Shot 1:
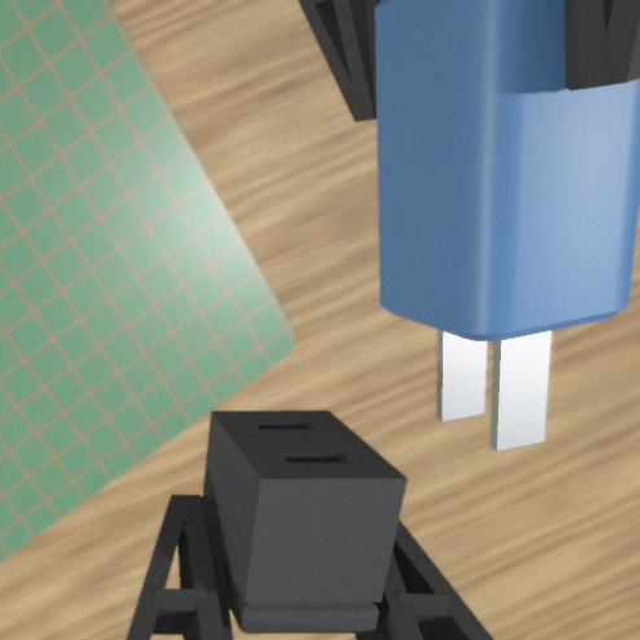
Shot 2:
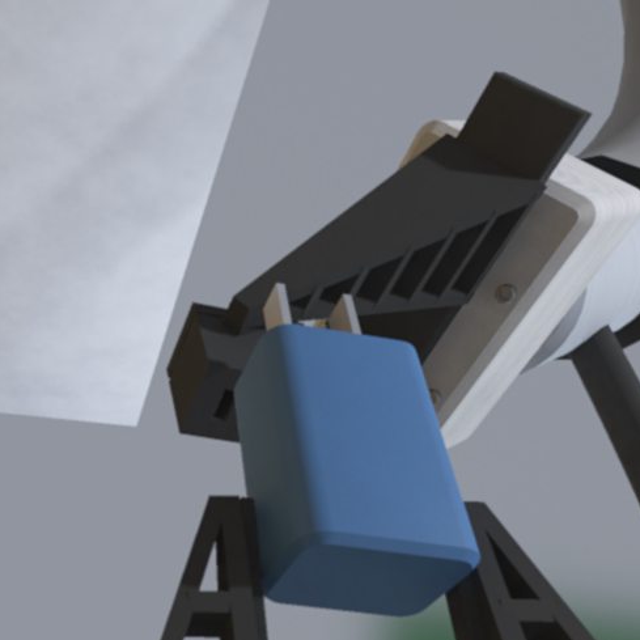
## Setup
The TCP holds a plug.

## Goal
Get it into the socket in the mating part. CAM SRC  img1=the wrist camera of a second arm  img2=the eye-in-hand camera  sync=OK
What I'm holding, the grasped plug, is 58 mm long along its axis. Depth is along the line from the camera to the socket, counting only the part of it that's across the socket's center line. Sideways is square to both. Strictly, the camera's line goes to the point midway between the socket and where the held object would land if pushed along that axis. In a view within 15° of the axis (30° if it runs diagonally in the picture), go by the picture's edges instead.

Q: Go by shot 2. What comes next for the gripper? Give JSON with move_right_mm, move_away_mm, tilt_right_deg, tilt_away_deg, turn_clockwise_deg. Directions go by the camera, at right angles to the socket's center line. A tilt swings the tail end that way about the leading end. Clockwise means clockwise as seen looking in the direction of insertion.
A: {"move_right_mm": -16.5, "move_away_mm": 21.3, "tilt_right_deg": 8, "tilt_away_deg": -7, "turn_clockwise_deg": 3}
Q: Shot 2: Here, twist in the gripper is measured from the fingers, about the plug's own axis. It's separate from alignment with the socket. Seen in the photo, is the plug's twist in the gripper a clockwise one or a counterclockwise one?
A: It's a clockwise twist.
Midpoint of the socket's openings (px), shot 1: (298, 440)
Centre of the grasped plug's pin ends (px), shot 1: (486, 431)
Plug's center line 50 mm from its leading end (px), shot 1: (500, 39)
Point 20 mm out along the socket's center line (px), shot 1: (320, 298)
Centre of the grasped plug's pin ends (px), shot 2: (306, 300)
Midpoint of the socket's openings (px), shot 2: (253, 410)
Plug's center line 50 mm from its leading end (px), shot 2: (355, 533)
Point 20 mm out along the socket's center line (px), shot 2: (275, 477)
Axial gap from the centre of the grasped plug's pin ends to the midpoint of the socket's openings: 0.8 mm
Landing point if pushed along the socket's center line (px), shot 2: (305, 298)
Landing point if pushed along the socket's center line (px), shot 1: (485, 437)
